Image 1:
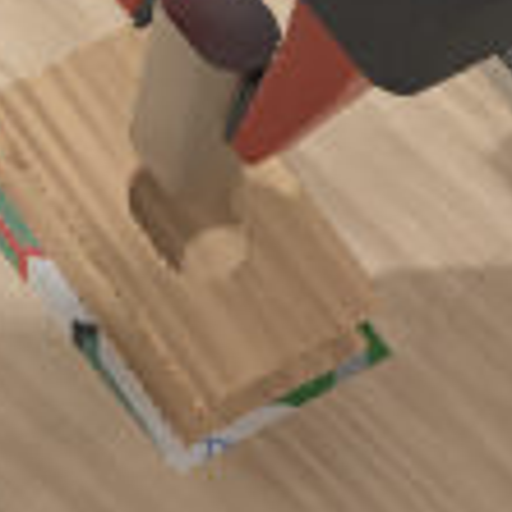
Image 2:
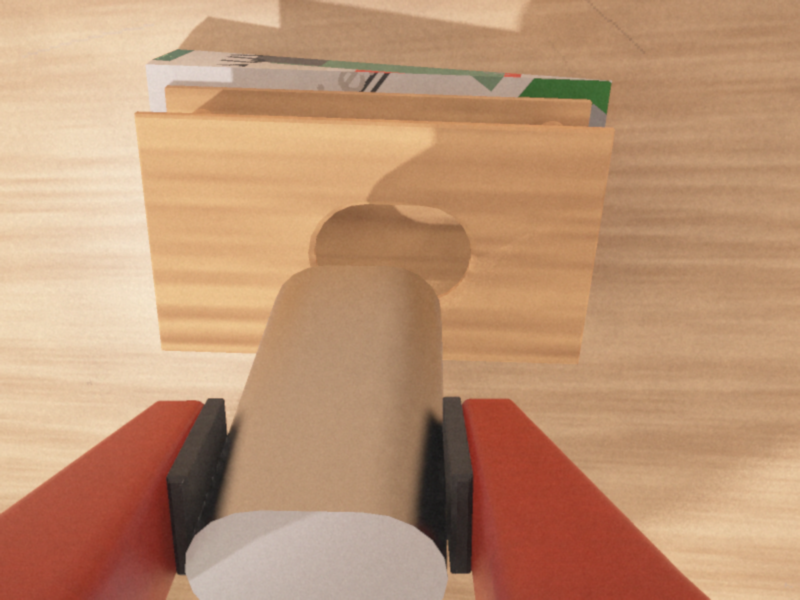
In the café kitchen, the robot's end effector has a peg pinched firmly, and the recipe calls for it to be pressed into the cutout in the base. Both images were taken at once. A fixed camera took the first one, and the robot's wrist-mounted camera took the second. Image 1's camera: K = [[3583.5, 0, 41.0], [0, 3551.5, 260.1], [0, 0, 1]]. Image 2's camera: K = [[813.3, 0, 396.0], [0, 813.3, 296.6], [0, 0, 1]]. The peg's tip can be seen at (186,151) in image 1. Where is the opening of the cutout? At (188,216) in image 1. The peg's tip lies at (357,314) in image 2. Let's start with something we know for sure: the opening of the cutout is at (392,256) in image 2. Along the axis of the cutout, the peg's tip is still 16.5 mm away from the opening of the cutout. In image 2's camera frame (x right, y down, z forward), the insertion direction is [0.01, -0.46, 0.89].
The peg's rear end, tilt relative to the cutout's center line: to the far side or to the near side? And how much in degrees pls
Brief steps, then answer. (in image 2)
If it were straight, the peg would be seen about 29° from end-on
It's seen about 30° from end-on
Its rear end leans 30 - 29 = 1° to the far side, so its tip points to the near side
So: Far side, 1°

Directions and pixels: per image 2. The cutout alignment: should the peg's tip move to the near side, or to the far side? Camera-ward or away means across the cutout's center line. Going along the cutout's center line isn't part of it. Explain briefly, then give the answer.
Image 2: tip at (357,314), cutout at (392,256)
Image 1: tip at (186,151), cutout at (188,216)
Let g be the gap along the axis, d the offset away from image 2's camera, and s the offset to the right in image 2
s ≈ -4.1 mm
In image 2 it looks 7.4 mm out along the axis: 0.41 g + 0.91 d + 0.04 s = 7.4
In image 1 it looks 9.7 mm out along the axis: 0.48 g - 0.65 d - 0.59 s = 9.7
Solving: g = 16.4 mm, d = 0.9 mm
So: Near side

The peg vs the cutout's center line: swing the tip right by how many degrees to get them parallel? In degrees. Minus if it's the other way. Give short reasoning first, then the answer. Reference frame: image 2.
Tip at (357,314)
30 mm back along its center line: (332,472)
If it were straight, that would be at (340,467)
The difference has a component of 8.3 px left
At about 10.71 px/mm, that's 8.3 / 10.71 = 0.8 mm
Its rear end leans asin(0.8 / 30) = 2° that way, so its tip points right
So: -2
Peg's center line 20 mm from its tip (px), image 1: (201,88)
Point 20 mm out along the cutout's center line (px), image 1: (207,159)
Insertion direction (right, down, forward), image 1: [-0.11, 0.44, 0.89]
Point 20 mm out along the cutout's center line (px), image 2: (390,324)
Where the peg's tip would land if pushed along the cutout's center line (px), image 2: (363,260)
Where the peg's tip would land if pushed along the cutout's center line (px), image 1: (170,198)
